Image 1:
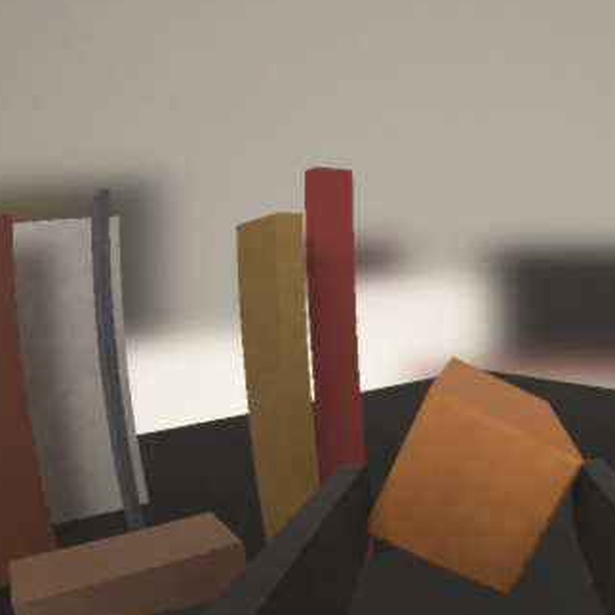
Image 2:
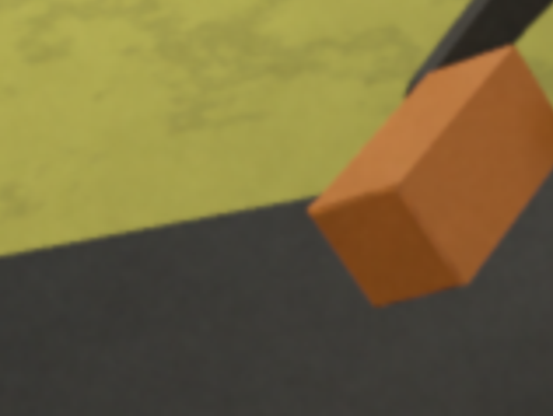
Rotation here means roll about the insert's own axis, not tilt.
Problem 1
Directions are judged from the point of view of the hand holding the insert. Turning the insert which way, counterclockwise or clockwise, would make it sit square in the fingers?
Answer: counterclockwise

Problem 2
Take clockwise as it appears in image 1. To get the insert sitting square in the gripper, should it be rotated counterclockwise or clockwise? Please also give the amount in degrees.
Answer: 27° counterclockwise
